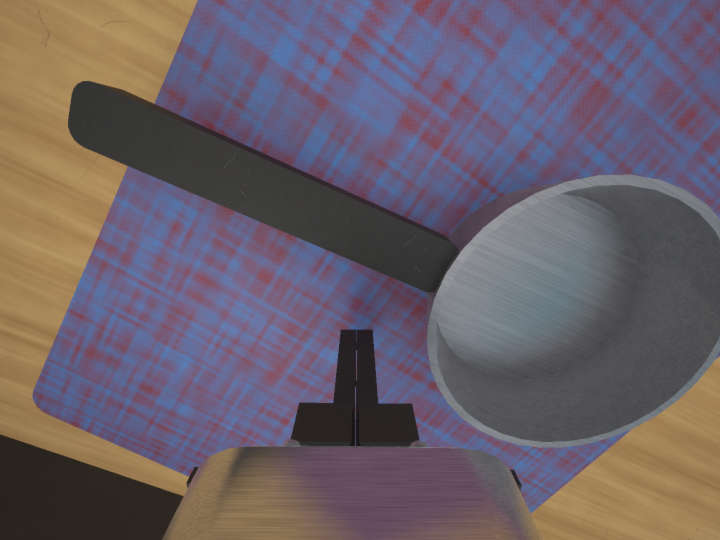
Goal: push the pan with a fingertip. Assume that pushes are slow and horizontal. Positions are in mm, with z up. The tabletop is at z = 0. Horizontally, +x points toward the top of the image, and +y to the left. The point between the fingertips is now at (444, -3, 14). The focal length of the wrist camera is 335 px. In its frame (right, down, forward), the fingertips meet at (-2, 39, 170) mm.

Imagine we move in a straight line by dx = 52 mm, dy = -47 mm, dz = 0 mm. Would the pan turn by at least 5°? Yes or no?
Yes
